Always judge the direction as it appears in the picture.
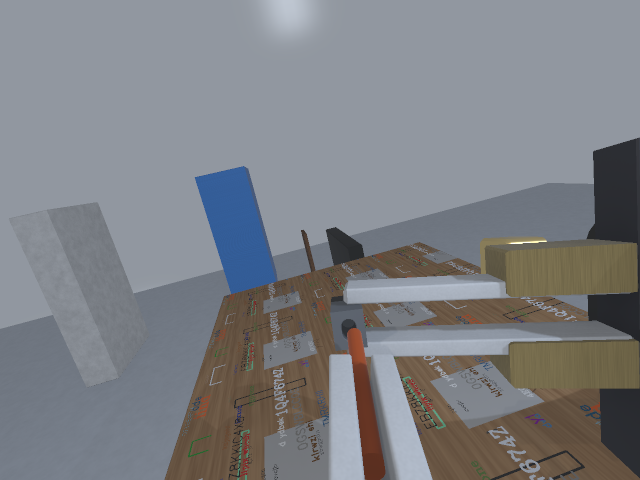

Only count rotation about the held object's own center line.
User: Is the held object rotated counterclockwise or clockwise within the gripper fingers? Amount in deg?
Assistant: counterclockwise, 8°
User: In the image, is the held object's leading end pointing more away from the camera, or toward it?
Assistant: away
